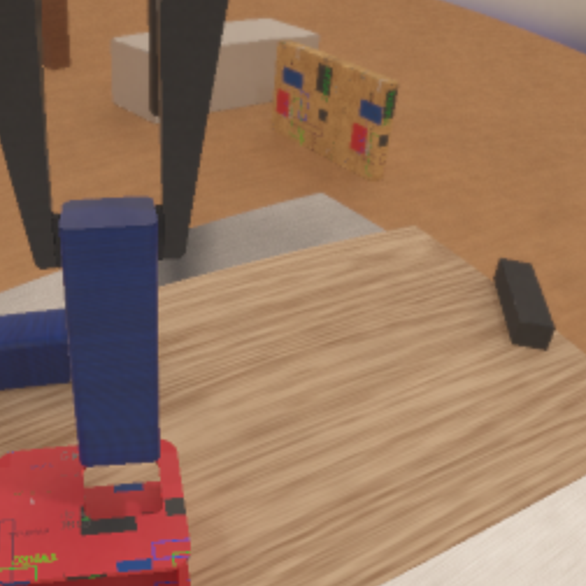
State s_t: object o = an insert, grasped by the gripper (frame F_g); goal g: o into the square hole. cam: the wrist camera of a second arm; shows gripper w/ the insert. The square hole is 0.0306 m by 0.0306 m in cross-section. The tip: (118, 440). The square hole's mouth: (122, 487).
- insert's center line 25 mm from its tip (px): (115, 385)
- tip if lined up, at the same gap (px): (119, 454)
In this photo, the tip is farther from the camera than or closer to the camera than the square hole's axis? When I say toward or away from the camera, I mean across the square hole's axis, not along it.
farther
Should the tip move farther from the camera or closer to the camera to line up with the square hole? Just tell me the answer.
closer
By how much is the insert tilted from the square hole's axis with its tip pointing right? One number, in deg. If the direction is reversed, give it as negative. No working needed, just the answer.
-1
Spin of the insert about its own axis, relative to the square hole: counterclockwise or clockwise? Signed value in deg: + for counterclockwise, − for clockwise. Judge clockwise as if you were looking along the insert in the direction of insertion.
0
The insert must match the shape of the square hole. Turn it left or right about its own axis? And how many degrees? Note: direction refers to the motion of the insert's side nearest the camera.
0°
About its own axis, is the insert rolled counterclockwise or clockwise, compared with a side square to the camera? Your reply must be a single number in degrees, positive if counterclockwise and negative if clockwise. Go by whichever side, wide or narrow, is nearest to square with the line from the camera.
0
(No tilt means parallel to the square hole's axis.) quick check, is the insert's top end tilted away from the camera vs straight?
yes
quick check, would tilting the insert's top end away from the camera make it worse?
yes
